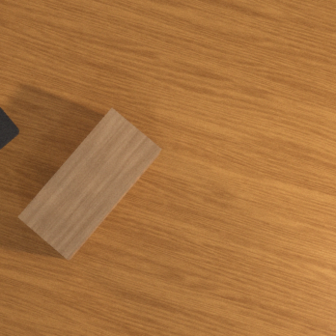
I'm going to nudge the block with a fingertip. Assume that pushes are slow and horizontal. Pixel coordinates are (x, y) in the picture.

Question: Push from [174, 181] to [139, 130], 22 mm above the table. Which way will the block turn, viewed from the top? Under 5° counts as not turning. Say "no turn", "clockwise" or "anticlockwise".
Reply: anticlockwise
